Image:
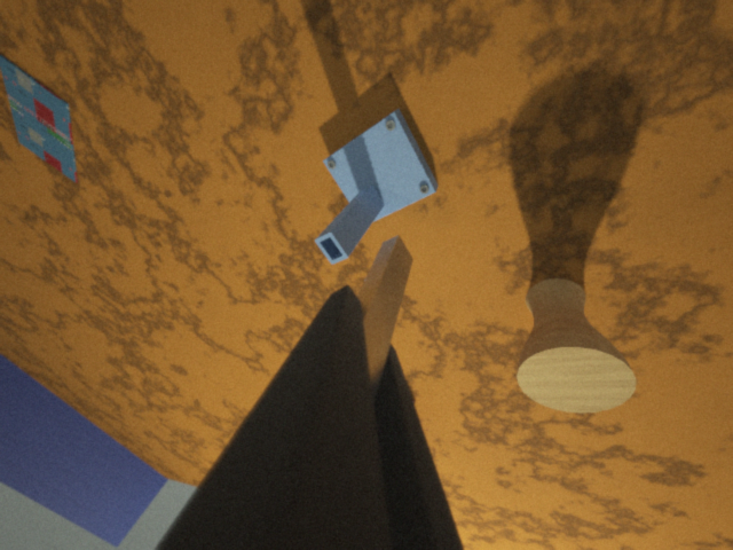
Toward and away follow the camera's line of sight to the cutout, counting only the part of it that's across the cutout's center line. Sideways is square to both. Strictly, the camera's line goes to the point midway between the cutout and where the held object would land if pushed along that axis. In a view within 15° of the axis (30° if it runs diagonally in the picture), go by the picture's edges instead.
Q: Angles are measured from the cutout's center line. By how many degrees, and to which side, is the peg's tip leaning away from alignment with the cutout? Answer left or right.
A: 2 degrees, left
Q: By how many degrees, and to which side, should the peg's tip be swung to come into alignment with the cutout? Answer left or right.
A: 2 degrees, right
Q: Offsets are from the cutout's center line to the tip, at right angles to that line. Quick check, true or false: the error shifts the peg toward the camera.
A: True
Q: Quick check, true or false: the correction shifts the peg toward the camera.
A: False
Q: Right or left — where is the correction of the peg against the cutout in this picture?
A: Left
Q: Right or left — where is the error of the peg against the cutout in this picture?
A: Right
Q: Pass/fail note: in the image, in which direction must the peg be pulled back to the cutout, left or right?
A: Left
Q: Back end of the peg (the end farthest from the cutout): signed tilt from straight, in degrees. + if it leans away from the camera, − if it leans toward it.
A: -5°
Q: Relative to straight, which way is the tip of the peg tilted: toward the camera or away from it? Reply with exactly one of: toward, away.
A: away
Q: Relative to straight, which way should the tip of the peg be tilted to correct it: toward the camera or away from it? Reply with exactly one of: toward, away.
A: toward
